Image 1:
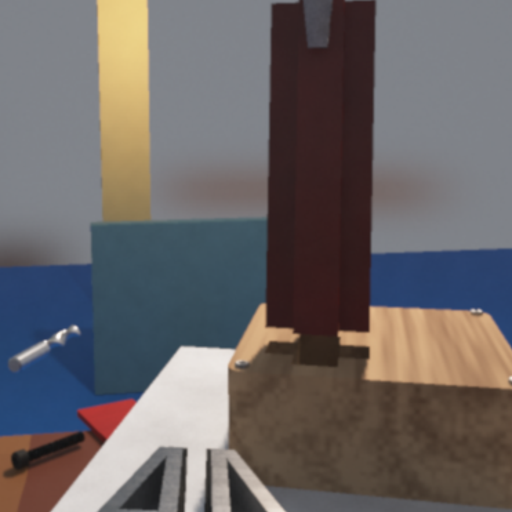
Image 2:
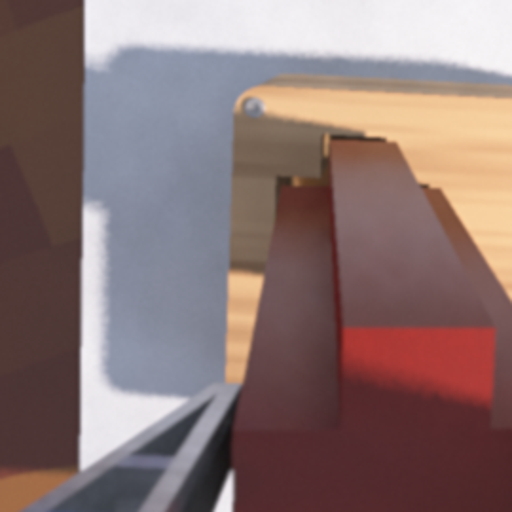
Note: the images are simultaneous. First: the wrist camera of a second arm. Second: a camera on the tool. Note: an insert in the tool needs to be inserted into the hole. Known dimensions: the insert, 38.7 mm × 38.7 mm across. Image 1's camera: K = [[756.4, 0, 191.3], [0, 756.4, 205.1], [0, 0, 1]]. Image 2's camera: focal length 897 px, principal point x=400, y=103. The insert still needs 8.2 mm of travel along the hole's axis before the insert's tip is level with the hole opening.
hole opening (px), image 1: x=317, y=349
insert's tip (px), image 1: x=317, y=326
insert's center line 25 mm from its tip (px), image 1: x=318, y=262
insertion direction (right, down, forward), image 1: [0.01, 0.99, 0.11]
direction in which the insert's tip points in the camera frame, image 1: [-0.02, 1.00, 0.00]
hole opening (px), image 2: x=351, y=211
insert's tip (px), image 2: x=360, y=219
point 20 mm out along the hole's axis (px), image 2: x=344, y=231
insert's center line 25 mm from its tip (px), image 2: x=366, y=247
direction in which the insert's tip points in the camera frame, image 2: [-0.09, -0.12, 0.99]
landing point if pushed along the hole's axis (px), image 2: x=363, y=211
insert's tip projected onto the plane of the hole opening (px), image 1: x=317, y=347

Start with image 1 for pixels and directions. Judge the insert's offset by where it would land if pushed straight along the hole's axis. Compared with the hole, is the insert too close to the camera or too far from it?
Too far

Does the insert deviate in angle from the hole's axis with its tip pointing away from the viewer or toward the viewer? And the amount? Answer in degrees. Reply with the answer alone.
6° toward

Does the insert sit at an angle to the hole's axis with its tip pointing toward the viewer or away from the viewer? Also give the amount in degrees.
6° toward

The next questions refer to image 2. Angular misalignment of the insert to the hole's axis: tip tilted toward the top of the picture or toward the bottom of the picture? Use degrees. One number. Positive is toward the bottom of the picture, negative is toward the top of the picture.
-1
